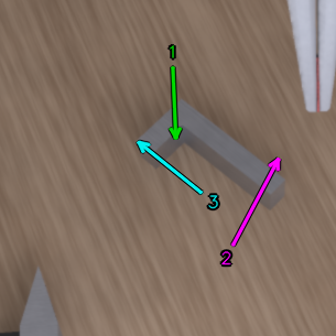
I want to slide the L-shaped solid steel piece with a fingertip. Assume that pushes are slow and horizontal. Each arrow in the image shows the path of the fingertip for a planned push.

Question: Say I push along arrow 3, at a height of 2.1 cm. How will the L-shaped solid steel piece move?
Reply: It slides, and turns clockwise by about 20° (seen from above).

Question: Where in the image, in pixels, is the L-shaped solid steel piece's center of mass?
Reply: (210, 151)

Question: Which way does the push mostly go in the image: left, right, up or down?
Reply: left

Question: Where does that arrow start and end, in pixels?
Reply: From (201, 192) to (139, 142)
